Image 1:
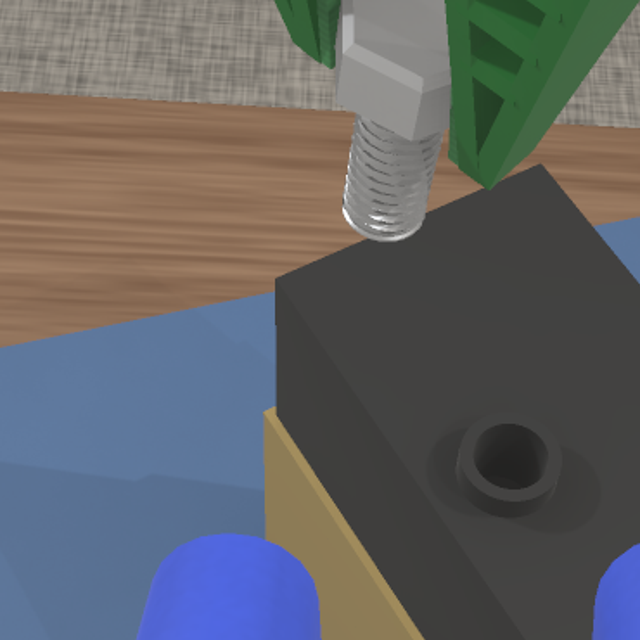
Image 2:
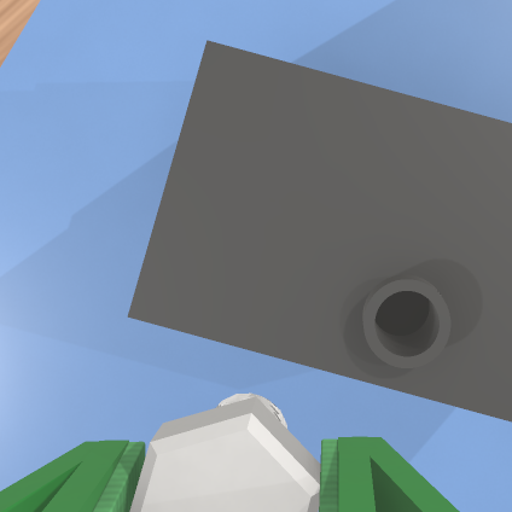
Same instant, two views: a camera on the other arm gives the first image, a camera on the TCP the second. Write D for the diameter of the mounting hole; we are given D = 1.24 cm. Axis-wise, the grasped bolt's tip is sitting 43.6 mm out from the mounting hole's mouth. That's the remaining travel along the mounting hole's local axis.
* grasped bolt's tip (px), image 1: (382, 211)
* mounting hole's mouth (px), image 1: (511, 456)
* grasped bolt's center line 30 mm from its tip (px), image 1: (414, 50)
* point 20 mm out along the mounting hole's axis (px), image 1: (528, 389)
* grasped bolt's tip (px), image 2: (245, 435)
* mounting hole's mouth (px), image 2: (407, 323)
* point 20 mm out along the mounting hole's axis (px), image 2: (416, 348)
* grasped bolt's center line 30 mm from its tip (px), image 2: (225, 508)
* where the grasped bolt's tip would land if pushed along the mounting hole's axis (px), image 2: (269, 358)
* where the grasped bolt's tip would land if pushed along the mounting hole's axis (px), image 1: (367, 380)

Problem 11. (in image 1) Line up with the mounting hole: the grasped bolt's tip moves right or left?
right

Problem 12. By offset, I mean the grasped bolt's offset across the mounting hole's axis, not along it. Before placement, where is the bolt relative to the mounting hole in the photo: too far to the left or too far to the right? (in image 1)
It's too far to the left.

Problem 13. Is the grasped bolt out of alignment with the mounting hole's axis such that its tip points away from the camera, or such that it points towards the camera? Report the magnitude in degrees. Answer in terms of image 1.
towards, 3 degrees

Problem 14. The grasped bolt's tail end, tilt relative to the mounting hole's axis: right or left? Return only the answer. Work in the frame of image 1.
right

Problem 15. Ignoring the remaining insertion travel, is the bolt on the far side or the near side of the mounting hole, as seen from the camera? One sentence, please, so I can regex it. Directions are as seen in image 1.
It is on the far side.

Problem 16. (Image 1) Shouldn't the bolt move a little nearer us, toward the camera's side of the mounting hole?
Yes

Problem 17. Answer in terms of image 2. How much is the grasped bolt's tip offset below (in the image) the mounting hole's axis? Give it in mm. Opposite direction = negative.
6

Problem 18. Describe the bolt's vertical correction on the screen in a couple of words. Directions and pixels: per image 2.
Move it up
